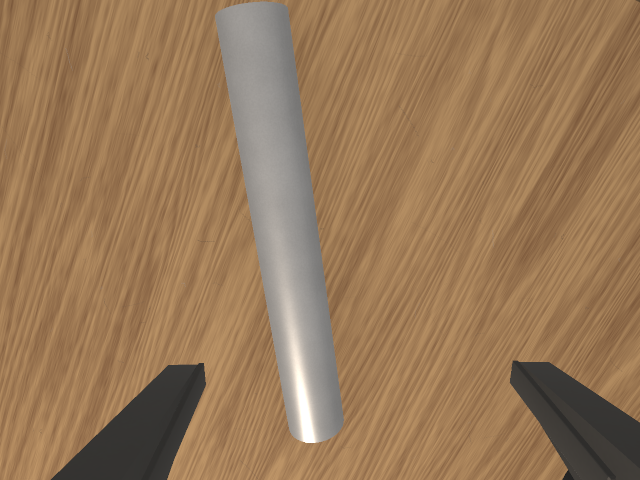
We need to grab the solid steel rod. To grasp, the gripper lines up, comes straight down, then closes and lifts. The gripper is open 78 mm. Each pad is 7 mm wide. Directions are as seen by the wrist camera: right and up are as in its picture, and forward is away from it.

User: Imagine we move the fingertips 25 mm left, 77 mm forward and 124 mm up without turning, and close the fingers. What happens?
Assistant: It swings in the fingers, since they grip too far from its center of mass.

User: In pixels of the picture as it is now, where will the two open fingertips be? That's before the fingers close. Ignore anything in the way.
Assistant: [197, 36] and [374, 35]
